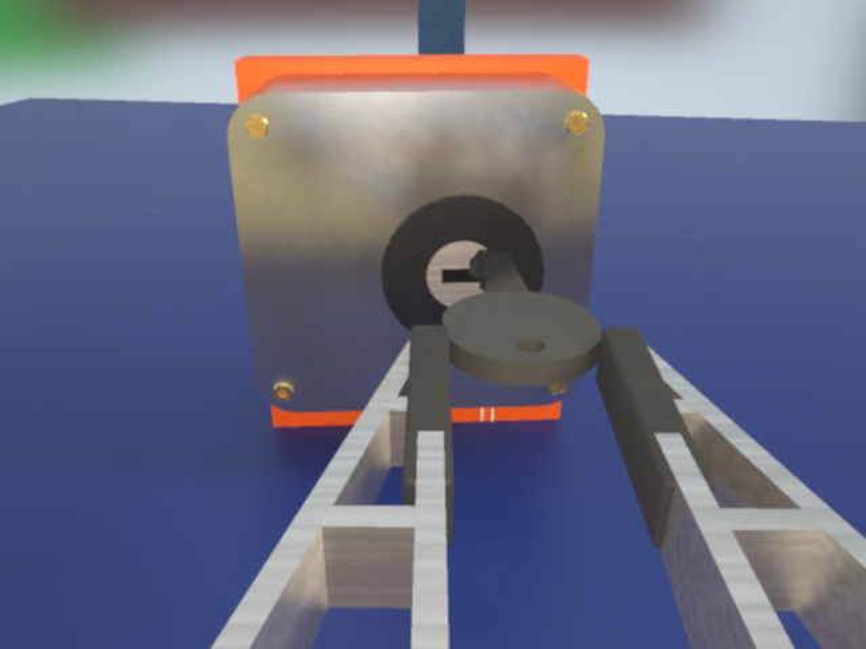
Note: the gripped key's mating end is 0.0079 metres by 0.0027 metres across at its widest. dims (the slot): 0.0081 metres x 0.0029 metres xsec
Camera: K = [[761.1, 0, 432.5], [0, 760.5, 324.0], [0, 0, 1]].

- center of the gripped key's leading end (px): (484, 256)
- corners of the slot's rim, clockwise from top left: (441, 268), (484, 268), (483, 282), (441, 283)
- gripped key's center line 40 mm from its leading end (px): (532, 362)
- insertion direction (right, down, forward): [-0.05, -0.43, 0.90]
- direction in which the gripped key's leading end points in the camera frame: [-0.11, -0.45, 0.89]
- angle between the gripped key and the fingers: 6 degrees
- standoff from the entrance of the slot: 2 mm
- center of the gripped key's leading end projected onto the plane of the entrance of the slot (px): (483, 252)
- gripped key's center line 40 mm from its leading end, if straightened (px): (516, 355)
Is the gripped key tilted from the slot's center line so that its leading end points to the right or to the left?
left
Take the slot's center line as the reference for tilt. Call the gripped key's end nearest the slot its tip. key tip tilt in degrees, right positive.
-3
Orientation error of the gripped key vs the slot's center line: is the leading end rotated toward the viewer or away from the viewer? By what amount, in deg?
toward, 2 degrees
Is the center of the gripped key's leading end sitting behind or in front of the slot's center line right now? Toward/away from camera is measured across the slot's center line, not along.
in front
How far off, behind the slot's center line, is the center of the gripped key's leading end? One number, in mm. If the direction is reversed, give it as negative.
-4
